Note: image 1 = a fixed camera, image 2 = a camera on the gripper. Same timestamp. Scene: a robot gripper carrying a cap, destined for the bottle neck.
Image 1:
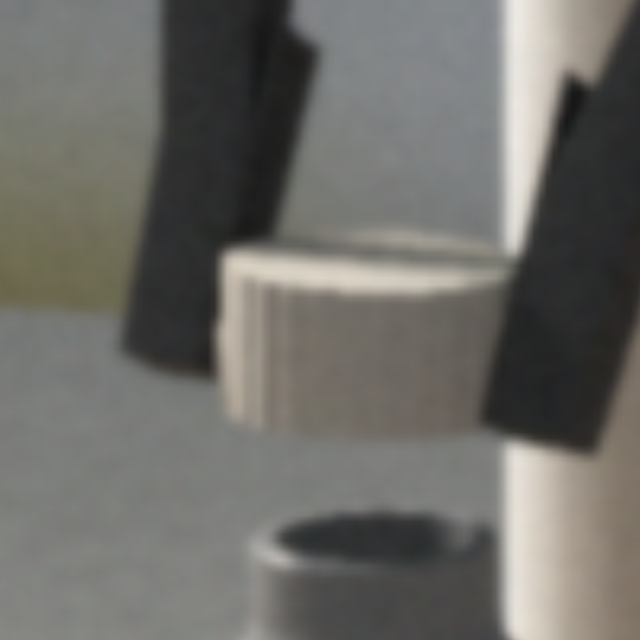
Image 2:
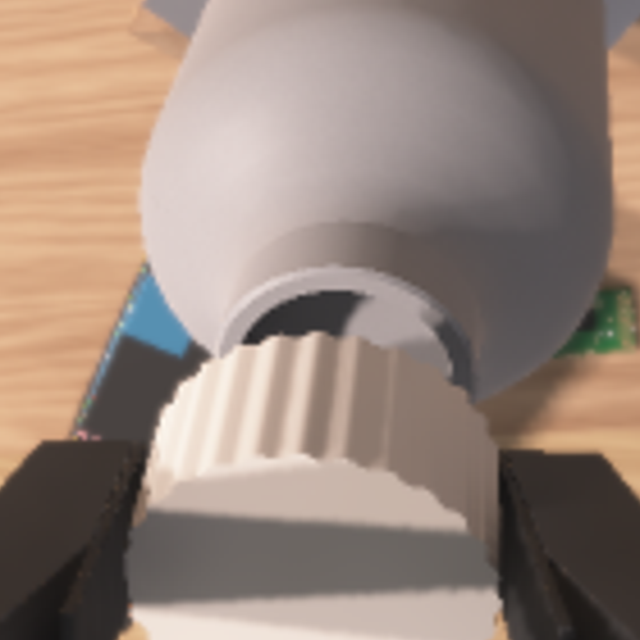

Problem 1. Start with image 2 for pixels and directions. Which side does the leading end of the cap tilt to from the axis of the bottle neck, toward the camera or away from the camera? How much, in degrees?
1 degree away
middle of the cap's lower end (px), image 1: [371, 407]
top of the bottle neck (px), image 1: [374, 535]
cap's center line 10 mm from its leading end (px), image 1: [373, 324]
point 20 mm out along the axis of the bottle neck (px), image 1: [370, 370]
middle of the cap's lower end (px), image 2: [324, 471]
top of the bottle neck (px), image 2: [343, 379]
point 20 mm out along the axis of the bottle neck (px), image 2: [320, 504]
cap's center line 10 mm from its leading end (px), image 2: [315, 539]
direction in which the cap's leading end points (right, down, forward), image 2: [0.13, -0.66, 0.74]
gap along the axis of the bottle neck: 15.4 mm
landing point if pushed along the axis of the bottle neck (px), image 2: [342, 377]
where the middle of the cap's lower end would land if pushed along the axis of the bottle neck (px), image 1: [374, 534]

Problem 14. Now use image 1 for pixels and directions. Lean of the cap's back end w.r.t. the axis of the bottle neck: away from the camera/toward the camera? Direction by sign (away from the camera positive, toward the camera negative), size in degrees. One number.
0
